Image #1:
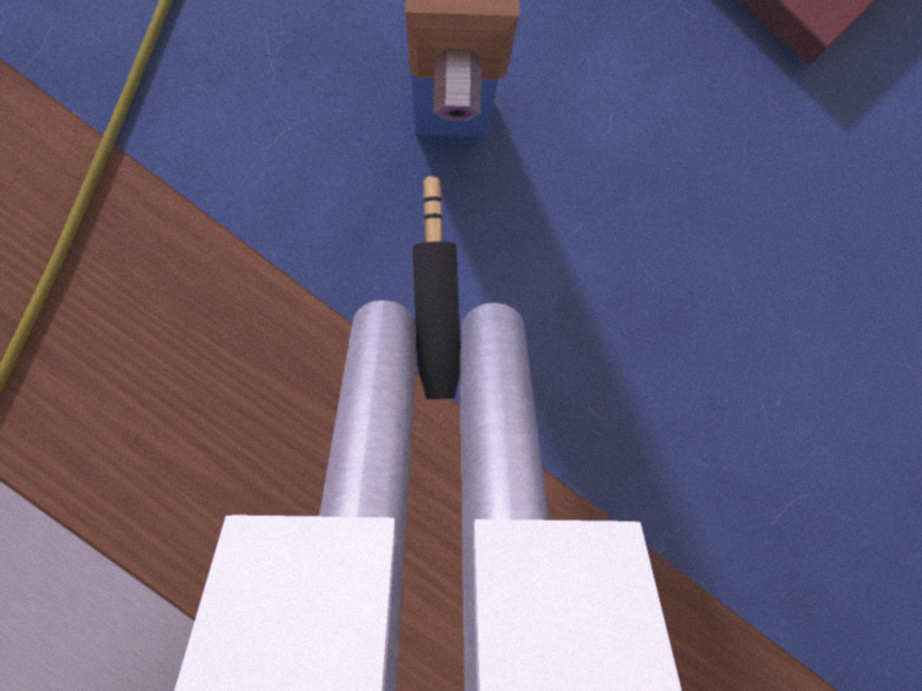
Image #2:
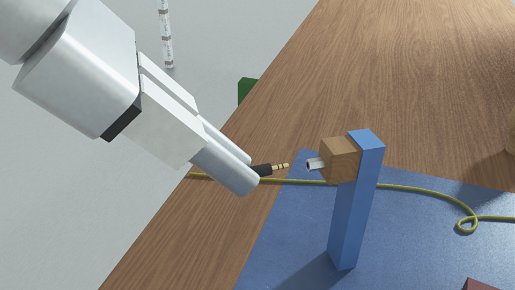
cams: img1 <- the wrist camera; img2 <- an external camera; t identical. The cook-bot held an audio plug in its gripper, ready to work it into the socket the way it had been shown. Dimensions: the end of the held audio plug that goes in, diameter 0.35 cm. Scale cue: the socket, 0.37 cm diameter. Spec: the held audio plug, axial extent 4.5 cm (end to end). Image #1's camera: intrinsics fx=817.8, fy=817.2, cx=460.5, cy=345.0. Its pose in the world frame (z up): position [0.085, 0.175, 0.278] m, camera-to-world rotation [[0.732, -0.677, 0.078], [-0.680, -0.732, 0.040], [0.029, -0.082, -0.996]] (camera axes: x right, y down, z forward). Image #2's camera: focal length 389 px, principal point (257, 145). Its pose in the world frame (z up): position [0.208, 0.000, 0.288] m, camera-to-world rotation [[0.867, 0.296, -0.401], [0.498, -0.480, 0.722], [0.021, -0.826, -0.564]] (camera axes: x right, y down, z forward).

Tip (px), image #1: (431, 178)
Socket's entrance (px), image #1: (457, 113)
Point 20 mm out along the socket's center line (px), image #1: (455, 209)
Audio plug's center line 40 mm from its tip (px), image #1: (439, 374)
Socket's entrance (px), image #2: (307, 165)
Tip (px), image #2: (288, 165)
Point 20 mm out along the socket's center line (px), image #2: (281, 169)
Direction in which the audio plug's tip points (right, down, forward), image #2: [0.94, -0.17, 0.29]
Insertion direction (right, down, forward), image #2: [0.96, -0.14, 0.24]
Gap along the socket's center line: 13.5 mm
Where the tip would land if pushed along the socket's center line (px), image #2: (305, 162)
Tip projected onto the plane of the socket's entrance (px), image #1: (433, 113)
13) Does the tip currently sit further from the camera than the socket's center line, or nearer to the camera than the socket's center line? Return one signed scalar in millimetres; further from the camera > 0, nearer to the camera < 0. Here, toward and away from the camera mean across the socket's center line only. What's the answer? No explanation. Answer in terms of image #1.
0.7
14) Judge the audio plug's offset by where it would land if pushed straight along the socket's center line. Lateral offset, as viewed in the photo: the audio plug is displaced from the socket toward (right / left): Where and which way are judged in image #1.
Left
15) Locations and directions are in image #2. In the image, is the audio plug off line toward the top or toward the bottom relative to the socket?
Toward the top
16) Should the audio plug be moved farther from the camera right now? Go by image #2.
No
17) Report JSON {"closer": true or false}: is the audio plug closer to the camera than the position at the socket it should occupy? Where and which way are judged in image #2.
{"closer": false}
